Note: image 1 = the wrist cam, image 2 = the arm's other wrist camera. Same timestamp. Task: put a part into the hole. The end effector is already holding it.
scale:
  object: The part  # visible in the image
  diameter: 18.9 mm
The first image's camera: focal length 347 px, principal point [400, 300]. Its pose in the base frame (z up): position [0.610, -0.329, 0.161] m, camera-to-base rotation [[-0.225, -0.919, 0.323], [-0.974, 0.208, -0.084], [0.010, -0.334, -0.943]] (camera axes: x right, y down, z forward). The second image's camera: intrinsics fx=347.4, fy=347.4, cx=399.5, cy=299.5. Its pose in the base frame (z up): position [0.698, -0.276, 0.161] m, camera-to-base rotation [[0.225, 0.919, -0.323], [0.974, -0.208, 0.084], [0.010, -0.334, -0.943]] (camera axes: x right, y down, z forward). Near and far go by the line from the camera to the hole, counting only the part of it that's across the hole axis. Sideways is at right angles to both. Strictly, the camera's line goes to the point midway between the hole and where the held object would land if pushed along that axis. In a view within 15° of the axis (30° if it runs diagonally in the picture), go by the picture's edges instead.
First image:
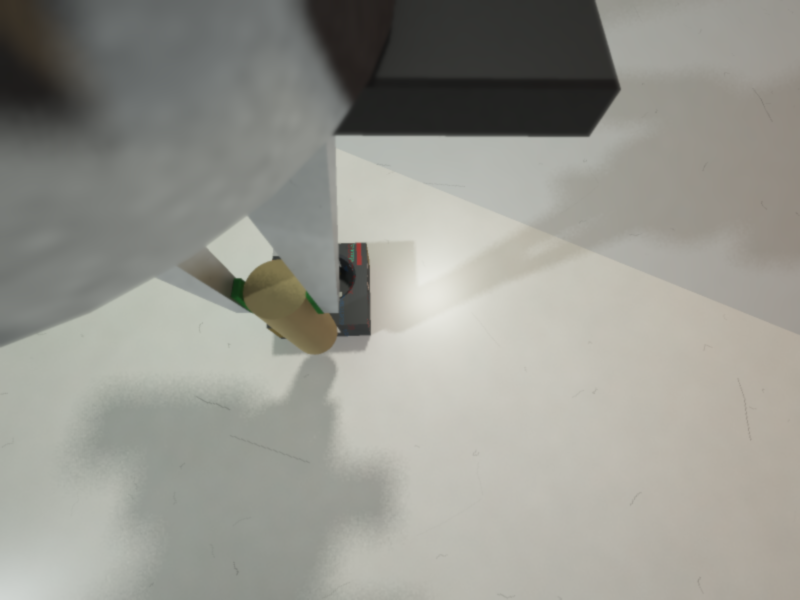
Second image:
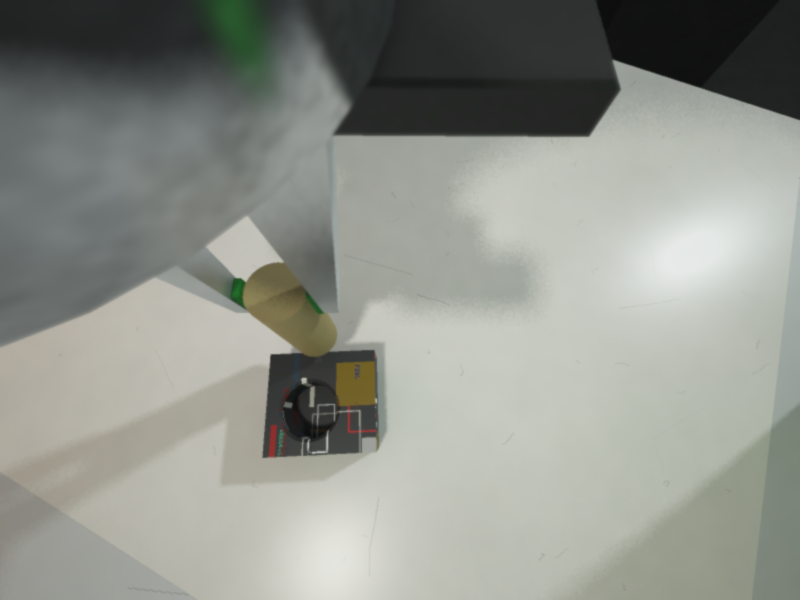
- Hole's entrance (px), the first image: [329, 276]
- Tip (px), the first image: [316, 333]
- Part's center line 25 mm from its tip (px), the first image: [301, 317]
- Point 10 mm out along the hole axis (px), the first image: [325, 267]
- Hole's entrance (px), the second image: [309, 409]
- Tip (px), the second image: [315, 335]
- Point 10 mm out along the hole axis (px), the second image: [303, 408]
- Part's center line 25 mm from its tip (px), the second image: [301, 319]
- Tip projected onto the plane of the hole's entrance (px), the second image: [319, 339]
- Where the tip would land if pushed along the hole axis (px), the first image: [319, 337]
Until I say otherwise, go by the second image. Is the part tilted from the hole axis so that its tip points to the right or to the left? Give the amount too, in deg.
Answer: 0 deg
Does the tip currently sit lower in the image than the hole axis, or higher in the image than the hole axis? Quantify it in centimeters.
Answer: 3.10 cm higher
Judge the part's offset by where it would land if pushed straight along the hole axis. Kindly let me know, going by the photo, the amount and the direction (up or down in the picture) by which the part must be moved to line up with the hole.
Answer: Down, 31.0 mm
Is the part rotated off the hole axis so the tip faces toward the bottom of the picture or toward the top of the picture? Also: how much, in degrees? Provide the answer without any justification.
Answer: 0 deg
